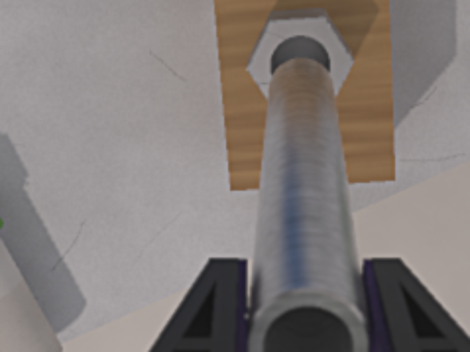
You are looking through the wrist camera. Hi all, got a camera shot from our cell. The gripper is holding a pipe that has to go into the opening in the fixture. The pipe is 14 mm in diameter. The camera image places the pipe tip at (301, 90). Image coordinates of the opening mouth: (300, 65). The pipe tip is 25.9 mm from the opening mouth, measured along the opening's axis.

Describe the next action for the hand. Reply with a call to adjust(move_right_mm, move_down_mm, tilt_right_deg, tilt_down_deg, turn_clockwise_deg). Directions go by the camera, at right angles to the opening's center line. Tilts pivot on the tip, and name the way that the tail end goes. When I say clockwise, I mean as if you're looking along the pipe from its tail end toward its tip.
adjust(0.0, 0.1, 0, 0, 0)

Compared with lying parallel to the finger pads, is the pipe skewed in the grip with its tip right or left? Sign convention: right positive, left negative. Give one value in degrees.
2

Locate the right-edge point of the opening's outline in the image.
(330, 65)

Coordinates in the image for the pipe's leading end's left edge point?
(268, 89)

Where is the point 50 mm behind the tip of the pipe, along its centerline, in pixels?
(302, 152)

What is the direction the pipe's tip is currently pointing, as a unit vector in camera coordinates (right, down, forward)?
[0.03, -0.34, 0.94]

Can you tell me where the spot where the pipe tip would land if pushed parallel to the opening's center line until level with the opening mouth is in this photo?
(300, 65)
